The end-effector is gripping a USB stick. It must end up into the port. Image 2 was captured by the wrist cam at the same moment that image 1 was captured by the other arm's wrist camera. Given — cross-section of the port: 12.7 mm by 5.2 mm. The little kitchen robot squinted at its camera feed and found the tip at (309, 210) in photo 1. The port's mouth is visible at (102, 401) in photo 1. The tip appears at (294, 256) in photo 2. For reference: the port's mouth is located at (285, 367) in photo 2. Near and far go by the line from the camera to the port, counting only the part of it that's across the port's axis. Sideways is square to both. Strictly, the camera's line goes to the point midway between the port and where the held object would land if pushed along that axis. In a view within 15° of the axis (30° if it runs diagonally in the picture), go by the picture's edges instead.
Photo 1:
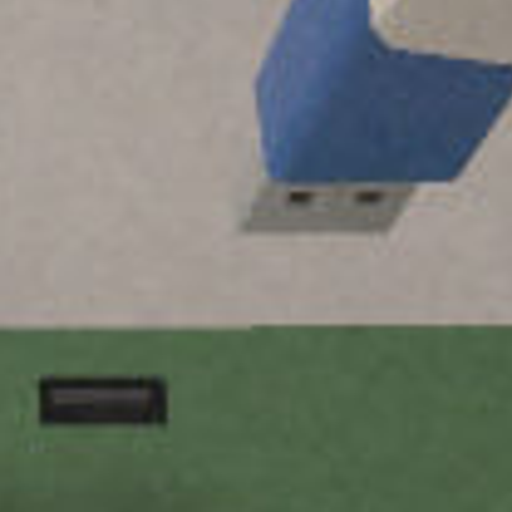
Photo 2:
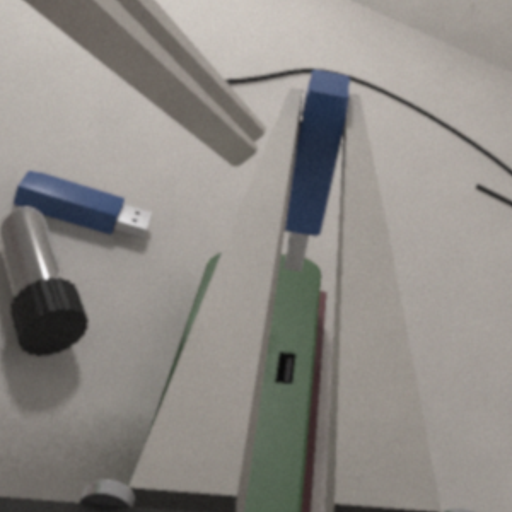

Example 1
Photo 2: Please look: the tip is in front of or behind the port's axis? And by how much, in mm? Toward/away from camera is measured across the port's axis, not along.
8.3 mm in front
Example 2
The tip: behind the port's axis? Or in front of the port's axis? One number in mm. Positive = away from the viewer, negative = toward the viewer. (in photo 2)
-8.3
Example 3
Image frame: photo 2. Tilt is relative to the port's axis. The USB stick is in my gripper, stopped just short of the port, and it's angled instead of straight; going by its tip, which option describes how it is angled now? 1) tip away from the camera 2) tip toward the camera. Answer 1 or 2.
1
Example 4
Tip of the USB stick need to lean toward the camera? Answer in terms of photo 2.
Yes
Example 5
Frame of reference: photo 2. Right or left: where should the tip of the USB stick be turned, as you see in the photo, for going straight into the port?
right
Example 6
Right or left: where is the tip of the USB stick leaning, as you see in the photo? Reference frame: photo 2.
left
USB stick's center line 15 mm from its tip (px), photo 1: (367, 106)
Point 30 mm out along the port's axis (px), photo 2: (292, 285)
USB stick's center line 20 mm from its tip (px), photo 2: (307, 191)
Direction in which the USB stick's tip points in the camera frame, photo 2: [-0.19, 0.88, 0.44]
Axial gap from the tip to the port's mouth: 45.8 mm
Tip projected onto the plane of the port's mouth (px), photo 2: (283, 388)
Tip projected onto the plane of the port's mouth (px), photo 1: (187, 400)
